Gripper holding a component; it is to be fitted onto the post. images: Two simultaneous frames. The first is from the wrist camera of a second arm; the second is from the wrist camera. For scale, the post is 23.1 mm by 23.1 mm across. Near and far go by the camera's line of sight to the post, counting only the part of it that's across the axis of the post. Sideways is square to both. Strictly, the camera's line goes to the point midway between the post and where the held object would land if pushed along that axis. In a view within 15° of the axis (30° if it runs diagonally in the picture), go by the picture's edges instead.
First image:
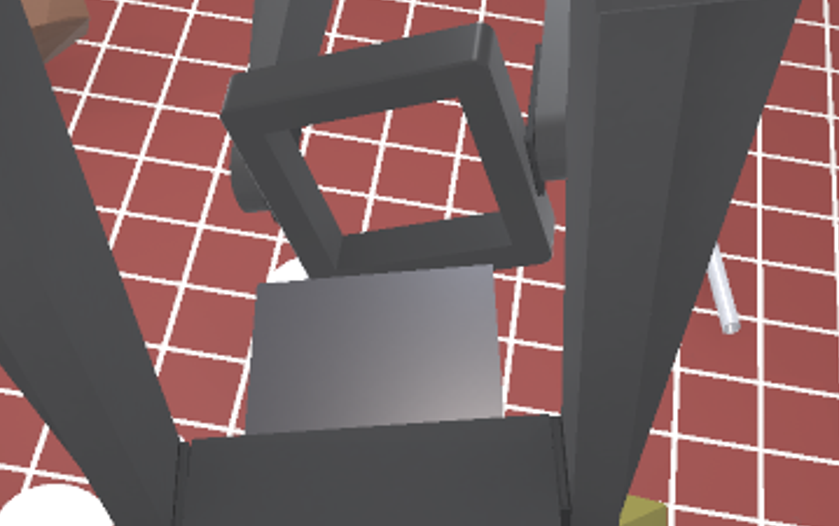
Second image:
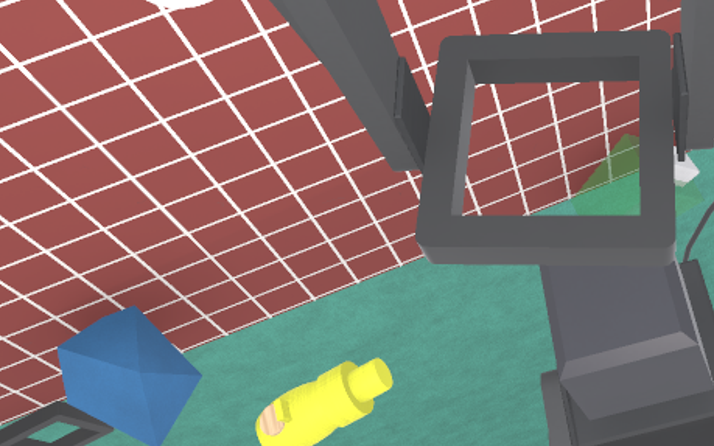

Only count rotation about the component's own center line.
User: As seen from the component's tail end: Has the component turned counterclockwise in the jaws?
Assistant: No
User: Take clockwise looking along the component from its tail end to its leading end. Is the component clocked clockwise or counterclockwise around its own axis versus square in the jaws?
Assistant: Clockwise
